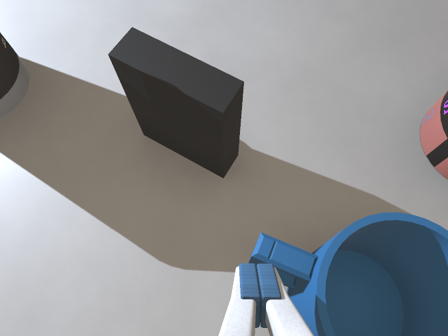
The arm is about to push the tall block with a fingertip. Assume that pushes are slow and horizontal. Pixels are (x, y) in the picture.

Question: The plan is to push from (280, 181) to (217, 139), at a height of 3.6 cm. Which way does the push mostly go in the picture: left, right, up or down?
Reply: left

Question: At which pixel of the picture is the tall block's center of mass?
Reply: (184, 113)

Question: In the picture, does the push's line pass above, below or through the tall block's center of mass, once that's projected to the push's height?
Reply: Through it

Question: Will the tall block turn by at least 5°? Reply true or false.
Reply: false
